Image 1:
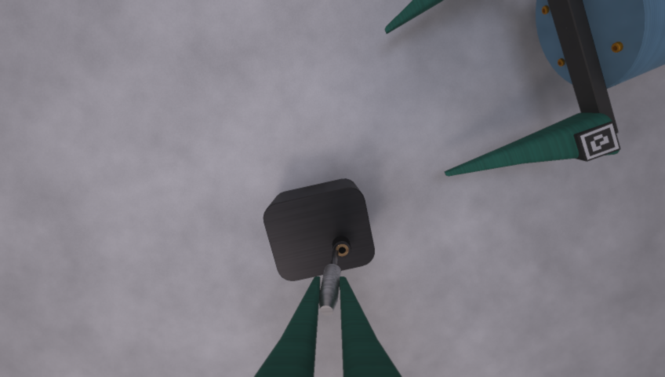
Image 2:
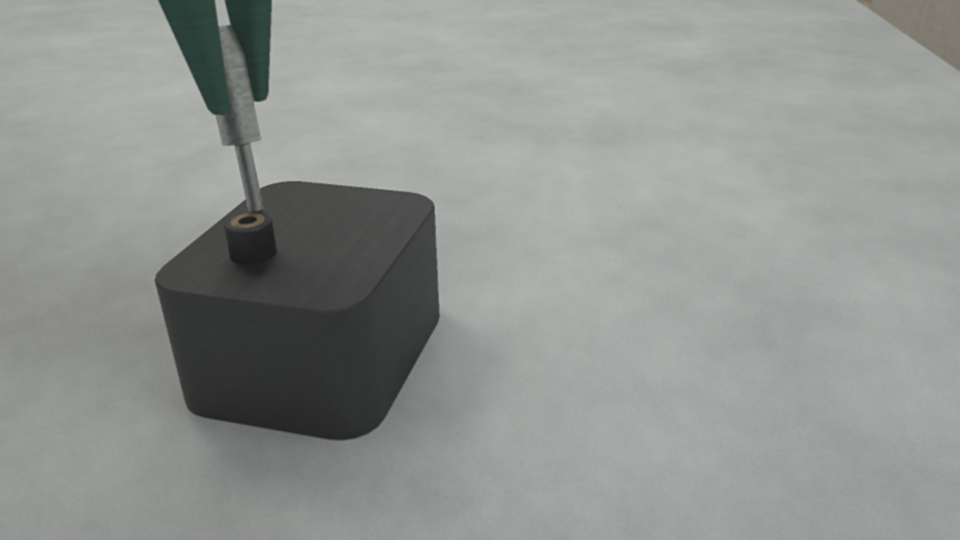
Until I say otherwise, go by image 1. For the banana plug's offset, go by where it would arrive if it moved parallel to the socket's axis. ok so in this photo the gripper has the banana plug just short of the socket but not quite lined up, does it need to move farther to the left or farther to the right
farther to the right
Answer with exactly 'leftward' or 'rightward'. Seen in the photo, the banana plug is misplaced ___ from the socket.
leftward
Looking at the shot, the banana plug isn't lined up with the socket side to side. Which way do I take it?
Right
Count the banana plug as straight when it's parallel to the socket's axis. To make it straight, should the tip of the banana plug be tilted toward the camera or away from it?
The tip should be tilted 10° away from the camera.
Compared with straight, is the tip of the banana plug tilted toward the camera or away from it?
The tip is tilted 10° toward the camera.
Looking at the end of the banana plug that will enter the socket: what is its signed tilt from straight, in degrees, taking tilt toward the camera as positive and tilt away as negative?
10°
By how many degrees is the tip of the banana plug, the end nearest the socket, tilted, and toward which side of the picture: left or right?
10° to the right
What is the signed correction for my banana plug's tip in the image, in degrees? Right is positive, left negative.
-10°
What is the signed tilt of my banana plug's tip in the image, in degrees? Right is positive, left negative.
10°
